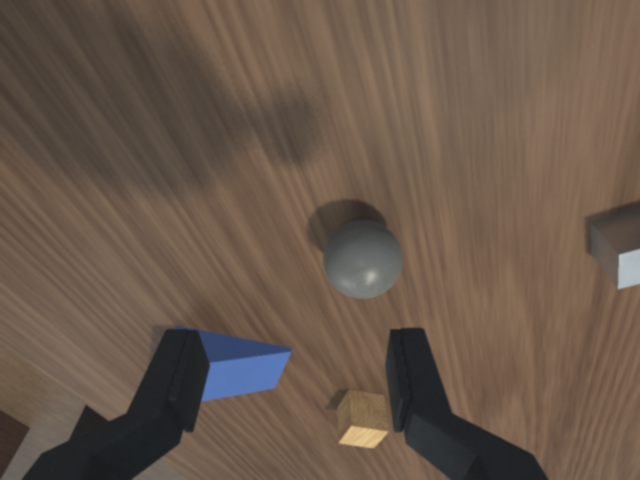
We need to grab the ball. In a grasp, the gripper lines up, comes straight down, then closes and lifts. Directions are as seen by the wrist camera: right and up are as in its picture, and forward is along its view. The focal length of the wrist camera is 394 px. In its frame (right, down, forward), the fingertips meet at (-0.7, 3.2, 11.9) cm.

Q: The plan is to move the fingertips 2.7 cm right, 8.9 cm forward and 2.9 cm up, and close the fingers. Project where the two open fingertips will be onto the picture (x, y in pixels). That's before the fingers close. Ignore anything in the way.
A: (305, 247) and (410, 246)

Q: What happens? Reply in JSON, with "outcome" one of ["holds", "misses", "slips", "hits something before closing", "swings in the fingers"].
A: {"outcome": "holds"}

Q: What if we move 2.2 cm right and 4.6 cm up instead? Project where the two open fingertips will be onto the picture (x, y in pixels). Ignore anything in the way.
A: (277, 194) and (460, 192)

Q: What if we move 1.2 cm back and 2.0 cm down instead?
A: (191, 434) and (394, 434)

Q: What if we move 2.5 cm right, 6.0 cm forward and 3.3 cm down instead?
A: (297, 385) and (419, 385)

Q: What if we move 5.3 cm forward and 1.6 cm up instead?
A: (240, 278) and (366, 277)

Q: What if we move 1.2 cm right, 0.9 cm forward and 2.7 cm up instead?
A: (249, 258) and (418, 257)

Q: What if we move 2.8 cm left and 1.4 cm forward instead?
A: (133, 336) and (295, 335)

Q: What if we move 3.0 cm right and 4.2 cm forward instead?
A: (307, 319) and (442, 318)

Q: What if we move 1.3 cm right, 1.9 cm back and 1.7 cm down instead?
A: (233, 434) and (451, 434)
